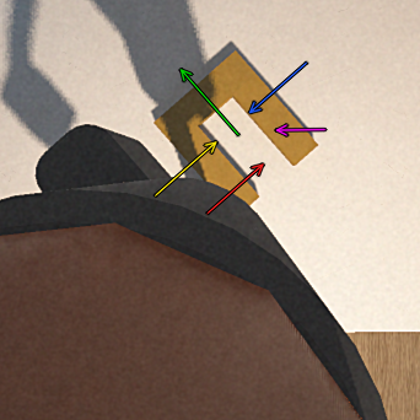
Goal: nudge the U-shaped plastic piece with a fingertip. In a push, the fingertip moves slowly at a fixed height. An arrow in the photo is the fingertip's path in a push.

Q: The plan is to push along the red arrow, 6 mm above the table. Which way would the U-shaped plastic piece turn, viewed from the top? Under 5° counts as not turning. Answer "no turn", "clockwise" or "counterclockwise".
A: counterclockwise
